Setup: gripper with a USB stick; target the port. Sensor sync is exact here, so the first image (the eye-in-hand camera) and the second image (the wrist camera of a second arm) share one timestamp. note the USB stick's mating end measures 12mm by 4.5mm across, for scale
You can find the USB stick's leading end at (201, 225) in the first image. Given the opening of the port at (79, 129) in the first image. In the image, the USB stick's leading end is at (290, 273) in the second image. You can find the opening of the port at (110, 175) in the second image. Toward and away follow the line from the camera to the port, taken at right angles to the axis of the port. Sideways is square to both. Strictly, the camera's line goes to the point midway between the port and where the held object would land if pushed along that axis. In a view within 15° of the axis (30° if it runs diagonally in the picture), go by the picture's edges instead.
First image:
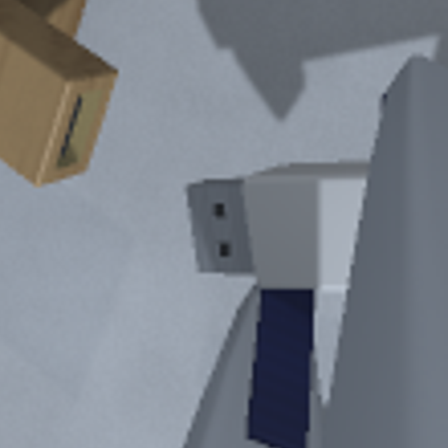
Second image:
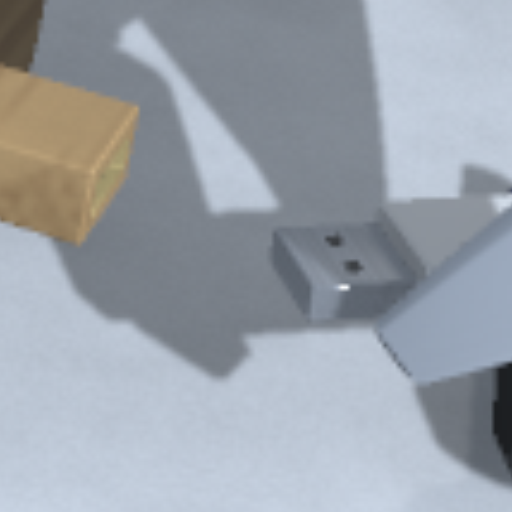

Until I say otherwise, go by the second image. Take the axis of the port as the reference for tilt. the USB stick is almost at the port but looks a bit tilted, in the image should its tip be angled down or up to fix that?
its tip should be angled up.
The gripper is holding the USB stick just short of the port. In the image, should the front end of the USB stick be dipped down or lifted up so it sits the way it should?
up
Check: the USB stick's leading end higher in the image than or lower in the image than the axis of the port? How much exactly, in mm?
4.5 mm lower
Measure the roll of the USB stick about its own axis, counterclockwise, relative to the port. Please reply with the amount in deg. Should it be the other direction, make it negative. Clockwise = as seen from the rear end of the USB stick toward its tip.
0
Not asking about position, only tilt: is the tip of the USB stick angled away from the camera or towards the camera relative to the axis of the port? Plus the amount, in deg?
29 deg towards
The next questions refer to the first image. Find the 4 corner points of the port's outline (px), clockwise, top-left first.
(78, 94), (103, 88), (79, 162), (54, 170)
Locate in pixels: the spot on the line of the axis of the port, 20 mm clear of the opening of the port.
(182, 204)
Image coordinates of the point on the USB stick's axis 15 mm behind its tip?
(287, 225)
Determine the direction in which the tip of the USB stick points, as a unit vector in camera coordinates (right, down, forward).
[-0.83, 0.10, 0.55]
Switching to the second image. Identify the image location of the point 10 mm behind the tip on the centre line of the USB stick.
(378, 269)
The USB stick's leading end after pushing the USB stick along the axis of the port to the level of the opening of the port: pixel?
(97, 213)
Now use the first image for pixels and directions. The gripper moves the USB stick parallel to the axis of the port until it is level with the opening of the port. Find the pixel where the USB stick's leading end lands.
(89, 144)
